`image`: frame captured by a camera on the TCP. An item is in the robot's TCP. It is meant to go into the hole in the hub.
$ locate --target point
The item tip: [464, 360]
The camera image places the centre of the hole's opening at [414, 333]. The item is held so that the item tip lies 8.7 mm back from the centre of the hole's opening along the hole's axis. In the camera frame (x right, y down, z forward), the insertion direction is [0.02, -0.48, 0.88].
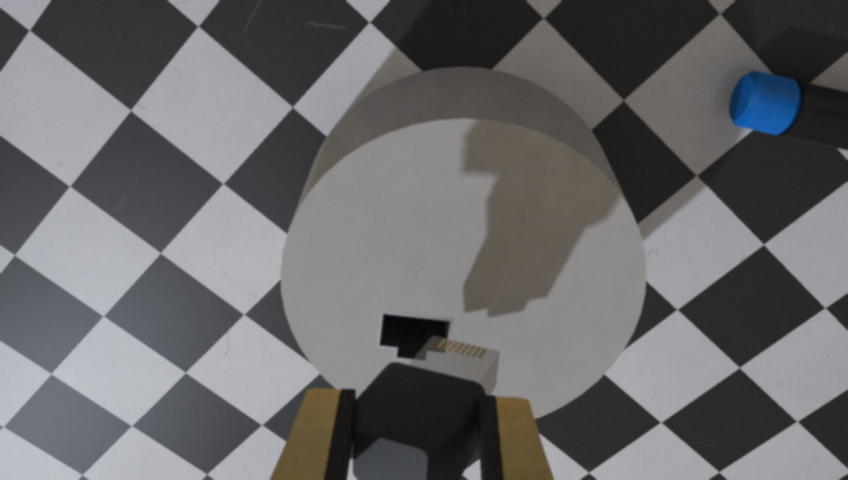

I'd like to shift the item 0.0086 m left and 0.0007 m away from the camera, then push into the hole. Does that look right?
Not yet. Swing the item's rear end 20 degrees right and 9 degrees away from the camera, pivoting on its tip. Turn it 5 degrees clockwise, as seen from its rear end. Then make that move, and guide it straight in.
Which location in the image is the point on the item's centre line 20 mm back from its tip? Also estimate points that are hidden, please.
[421, 419]
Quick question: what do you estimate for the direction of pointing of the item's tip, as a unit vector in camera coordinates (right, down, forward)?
[0.36, -0.30, 0.88]
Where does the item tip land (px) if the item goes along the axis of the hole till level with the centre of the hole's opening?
[463, 330]
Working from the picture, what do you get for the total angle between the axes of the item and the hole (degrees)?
22
